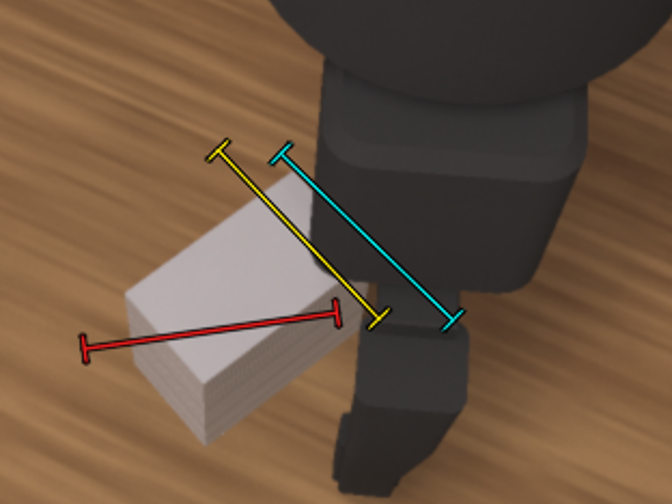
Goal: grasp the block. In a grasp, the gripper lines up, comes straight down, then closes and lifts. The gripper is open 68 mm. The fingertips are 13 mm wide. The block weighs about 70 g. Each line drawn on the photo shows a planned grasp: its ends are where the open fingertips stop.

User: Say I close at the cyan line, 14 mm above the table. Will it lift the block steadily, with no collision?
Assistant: No.
